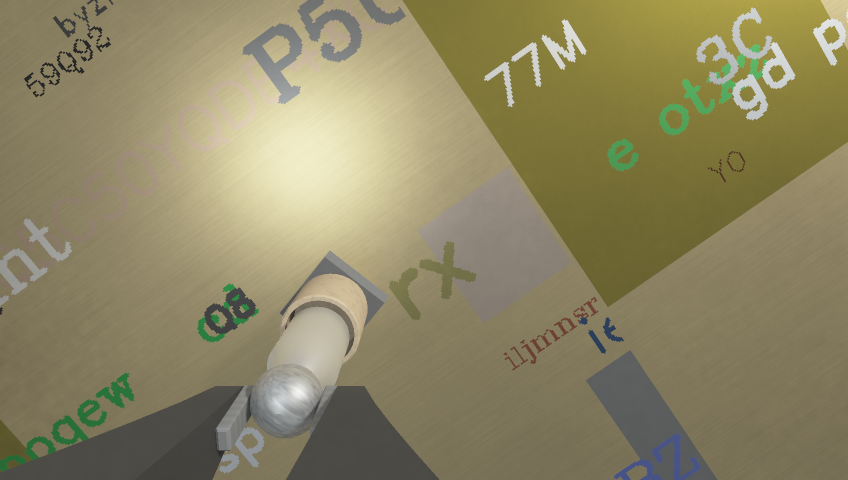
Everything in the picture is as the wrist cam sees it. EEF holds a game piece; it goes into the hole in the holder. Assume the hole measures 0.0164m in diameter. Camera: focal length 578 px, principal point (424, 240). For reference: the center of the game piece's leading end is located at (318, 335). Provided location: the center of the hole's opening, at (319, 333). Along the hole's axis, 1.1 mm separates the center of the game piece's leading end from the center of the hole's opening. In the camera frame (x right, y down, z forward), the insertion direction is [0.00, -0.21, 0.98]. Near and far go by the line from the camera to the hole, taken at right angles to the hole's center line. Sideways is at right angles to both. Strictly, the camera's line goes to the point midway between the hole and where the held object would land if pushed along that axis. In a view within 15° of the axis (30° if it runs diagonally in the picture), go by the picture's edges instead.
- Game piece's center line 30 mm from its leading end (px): (289, 396)
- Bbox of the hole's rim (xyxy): [284, 300, 354, 366]
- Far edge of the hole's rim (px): (305, 363)
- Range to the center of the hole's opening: 14.0 cm
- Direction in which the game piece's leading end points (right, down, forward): [0.00, -0.21, 0.98]
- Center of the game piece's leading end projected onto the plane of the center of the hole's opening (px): (319, 333)
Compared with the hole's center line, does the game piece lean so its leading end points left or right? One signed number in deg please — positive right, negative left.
0
